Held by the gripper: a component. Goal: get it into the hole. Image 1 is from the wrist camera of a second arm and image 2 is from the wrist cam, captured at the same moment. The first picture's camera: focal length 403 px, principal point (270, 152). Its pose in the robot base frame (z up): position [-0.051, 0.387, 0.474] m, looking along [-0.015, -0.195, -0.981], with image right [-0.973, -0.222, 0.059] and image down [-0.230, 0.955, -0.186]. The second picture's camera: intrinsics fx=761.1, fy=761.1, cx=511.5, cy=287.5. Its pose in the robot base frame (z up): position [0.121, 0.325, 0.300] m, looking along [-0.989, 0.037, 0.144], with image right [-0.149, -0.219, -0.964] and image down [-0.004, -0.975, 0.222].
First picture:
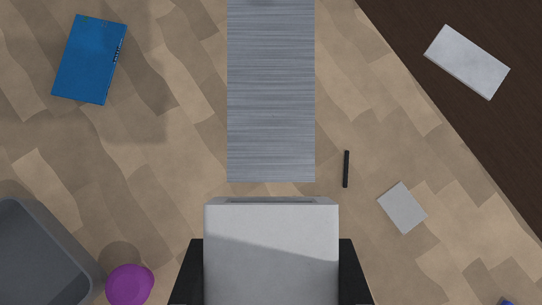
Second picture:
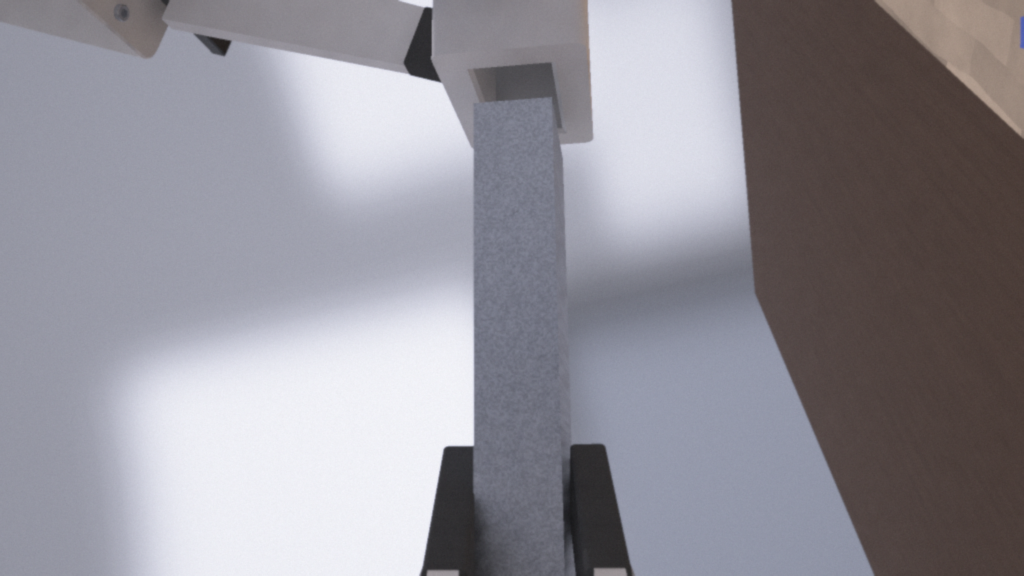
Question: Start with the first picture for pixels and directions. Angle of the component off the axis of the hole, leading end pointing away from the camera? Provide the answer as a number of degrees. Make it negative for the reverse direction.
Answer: 0

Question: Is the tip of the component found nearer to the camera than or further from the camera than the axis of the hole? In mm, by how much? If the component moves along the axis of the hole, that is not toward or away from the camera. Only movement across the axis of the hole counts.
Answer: 0.0 mm

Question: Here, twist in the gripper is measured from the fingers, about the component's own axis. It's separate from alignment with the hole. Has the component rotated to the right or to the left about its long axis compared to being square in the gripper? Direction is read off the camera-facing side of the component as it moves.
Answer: Right
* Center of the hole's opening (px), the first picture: (270, 200)
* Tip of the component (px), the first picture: (270, 181)
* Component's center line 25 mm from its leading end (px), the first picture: (270, 118)
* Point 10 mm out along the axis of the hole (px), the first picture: (270, 174)
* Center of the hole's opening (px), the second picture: (521, 104)
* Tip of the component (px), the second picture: (521, 133)
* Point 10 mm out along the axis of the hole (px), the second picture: (521, 142)
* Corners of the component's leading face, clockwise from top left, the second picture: (473, 103), (551, 97), (563, 159), (497, 163)
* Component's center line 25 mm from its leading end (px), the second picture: (523, 234)
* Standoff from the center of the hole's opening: 7.6 mm
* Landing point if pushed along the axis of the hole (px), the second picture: (521, 103)
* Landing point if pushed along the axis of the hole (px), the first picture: (270, 200)
